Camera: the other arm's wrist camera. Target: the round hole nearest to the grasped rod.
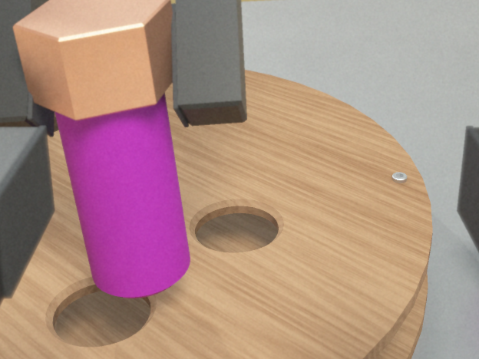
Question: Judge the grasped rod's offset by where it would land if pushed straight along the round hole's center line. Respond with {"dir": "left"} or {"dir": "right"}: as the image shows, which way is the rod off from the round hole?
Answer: {"dir": "right"}
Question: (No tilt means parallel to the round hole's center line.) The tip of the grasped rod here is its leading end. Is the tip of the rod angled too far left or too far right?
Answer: Too far right
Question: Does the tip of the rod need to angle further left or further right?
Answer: Further left
